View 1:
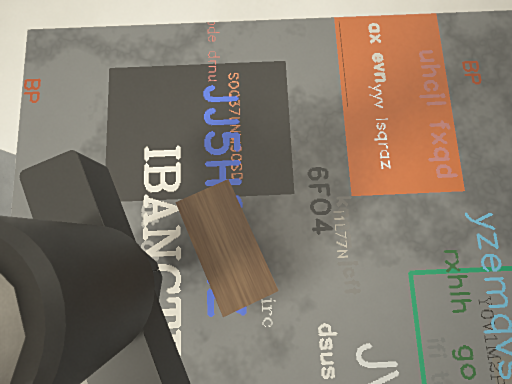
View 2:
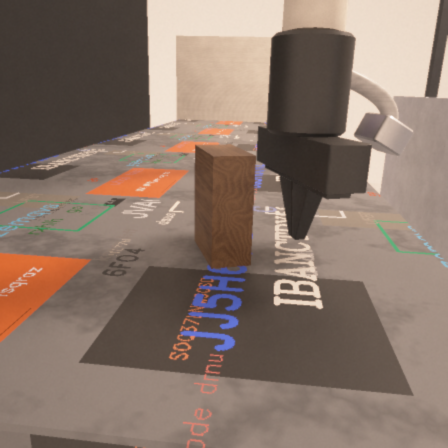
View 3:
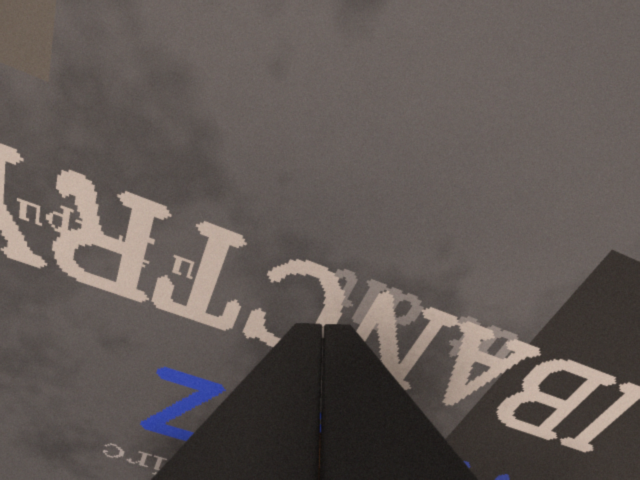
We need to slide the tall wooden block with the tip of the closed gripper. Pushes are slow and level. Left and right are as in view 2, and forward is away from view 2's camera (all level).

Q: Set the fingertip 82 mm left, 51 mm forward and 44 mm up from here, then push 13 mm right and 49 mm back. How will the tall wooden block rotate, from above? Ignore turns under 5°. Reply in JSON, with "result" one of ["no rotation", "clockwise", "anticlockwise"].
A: {"result": "no rotation"}

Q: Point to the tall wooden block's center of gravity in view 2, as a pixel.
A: (221, 202)
